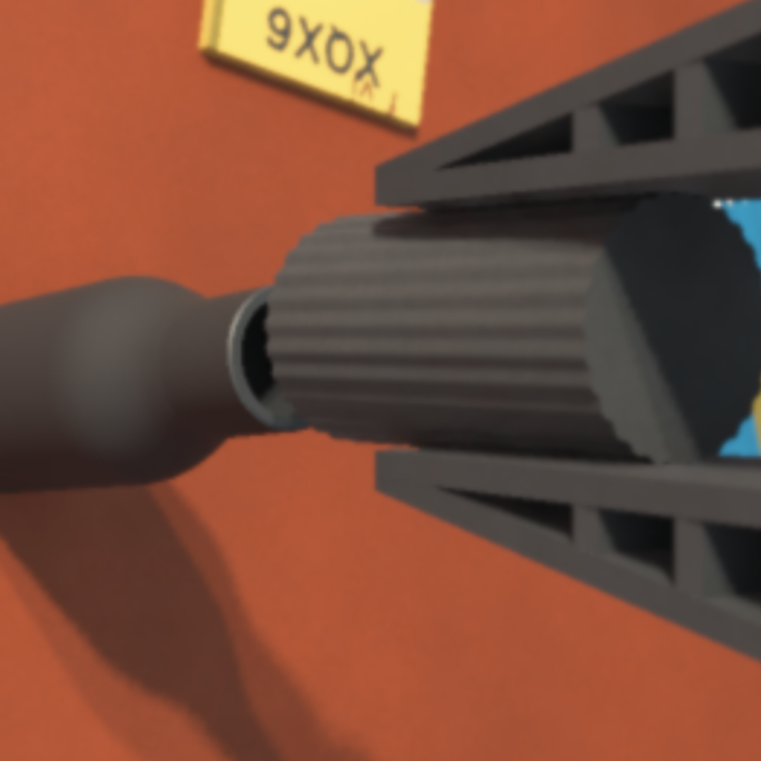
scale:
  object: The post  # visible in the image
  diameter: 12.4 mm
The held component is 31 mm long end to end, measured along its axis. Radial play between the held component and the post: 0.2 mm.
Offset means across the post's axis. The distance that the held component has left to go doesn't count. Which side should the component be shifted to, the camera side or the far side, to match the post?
The far side, 3 mm.

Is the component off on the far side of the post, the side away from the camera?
No

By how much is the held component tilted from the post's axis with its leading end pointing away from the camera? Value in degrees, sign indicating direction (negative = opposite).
1

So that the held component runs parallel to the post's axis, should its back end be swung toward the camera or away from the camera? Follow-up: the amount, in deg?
away, 1°

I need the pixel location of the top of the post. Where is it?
(289, 357)

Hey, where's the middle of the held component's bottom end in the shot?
(355, 328)

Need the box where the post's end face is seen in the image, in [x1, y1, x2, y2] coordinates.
[229, 283, 347, 431]

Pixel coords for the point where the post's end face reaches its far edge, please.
(346, 348)

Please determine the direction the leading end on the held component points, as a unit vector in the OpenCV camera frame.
[-0.54, 0.00, 0.84]

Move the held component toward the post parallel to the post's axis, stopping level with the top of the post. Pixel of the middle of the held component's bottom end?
(262, 343)
